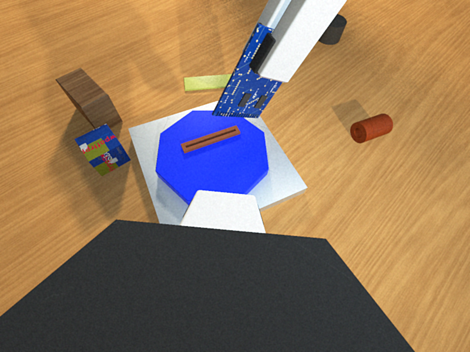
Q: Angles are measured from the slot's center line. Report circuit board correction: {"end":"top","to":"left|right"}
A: {"end":"top","to":"left"}

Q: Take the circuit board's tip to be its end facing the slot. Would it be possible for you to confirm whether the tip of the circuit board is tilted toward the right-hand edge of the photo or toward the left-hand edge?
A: It is tilted toward the left-hand edge.

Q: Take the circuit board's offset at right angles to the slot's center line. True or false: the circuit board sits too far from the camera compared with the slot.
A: True

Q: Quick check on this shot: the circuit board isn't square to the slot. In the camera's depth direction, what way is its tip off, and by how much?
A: Toward the camera, 11°

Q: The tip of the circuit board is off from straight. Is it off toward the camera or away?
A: toward

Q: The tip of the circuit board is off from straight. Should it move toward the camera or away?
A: away

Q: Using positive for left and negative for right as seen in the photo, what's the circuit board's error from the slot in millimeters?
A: -17.9 mm

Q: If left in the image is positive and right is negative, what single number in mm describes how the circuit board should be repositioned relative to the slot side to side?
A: +17.9 mm
